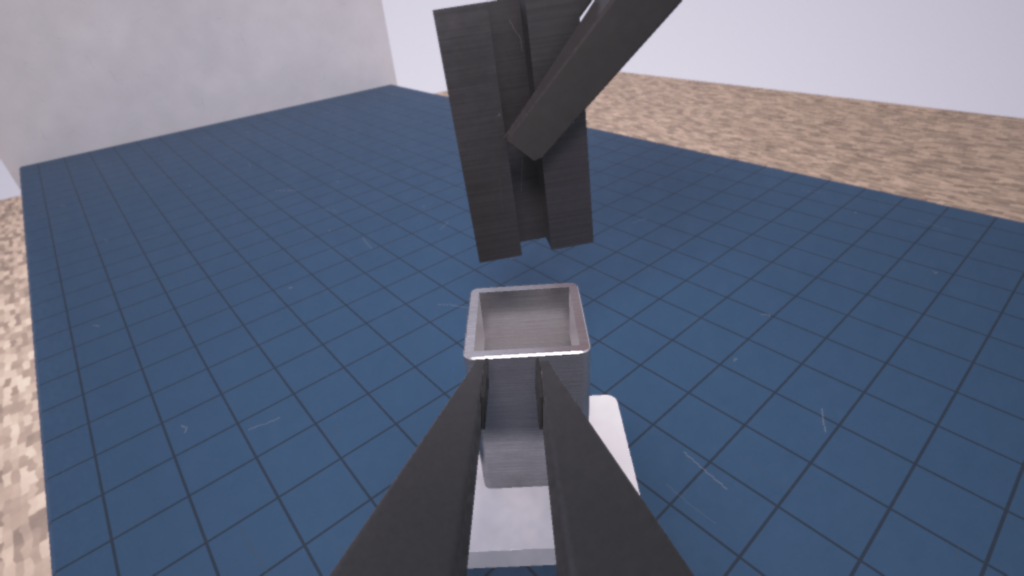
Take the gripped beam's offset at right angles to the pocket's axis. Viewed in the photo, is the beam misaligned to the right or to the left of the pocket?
Right

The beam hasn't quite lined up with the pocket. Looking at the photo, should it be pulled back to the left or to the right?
It should be pulled back to the left.

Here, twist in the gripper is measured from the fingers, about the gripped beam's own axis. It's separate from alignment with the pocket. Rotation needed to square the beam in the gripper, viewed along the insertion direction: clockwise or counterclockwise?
Counterclockwise

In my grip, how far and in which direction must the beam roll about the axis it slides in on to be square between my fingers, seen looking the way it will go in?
9° counterclockwise

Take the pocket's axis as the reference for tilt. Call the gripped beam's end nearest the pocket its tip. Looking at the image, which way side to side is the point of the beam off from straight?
Right

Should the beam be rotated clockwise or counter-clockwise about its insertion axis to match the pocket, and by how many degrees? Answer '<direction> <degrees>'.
clockwise 7

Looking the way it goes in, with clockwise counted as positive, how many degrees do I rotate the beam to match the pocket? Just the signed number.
+7

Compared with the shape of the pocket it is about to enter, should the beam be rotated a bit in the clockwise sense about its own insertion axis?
Yes

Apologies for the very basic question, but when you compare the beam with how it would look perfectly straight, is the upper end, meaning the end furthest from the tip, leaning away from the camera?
Yes
